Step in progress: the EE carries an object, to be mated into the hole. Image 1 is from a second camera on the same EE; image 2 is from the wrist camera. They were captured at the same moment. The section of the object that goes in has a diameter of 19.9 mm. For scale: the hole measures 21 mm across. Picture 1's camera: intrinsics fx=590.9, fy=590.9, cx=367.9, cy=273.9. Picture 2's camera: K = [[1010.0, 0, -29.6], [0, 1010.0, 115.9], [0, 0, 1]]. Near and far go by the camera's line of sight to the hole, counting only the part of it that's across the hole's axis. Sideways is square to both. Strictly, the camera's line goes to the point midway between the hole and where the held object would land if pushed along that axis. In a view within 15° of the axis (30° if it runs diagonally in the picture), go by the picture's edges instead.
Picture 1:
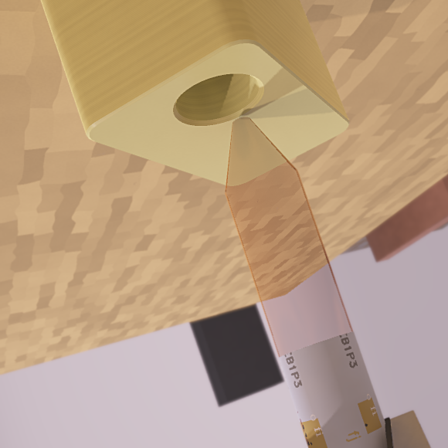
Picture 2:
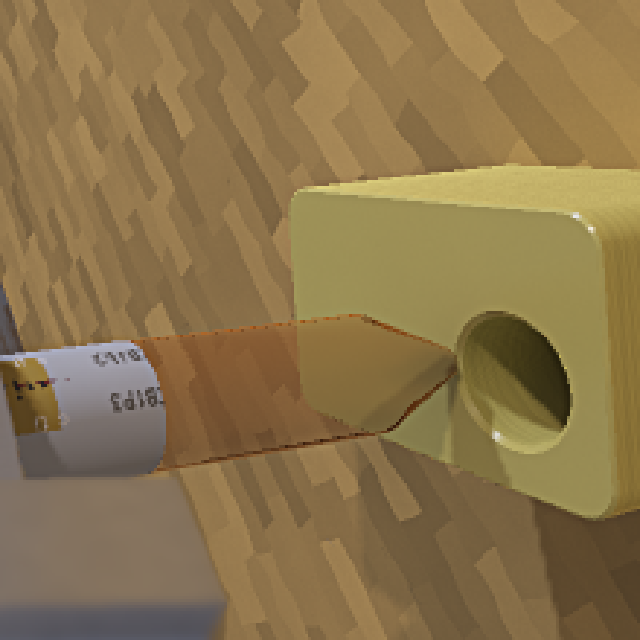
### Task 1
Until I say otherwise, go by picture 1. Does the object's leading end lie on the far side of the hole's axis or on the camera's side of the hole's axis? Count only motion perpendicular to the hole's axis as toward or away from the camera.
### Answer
Far side
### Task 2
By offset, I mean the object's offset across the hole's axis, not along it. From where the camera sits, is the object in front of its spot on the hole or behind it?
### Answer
behind
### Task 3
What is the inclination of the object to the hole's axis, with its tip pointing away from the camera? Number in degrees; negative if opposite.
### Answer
-1
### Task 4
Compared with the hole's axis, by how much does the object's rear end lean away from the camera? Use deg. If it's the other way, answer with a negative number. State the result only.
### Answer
1
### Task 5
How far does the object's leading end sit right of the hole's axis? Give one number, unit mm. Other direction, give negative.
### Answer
3.3
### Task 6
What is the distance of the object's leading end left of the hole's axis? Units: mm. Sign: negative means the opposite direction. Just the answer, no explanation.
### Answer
-3.3
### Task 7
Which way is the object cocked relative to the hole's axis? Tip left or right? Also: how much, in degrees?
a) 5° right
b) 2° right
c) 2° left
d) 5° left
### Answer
b
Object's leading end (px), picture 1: (241, 121)
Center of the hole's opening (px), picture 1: (219, 101)
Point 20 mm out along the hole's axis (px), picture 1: (247, 173)
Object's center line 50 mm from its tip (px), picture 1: (301, 299)
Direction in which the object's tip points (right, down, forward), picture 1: [-0.33, -0.94, 0.12]
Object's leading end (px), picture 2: (446, 361)
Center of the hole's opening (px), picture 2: (509, 381)
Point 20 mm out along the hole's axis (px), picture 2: (414, 401)
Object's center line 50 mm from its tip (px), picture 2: (201, 397)
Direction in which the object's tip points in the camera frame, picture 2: [0.94, -0.03, 0.34]
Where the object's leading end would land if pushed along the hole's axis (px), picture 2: (453, 360)
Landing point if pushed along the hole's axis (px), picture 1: (239, 116)
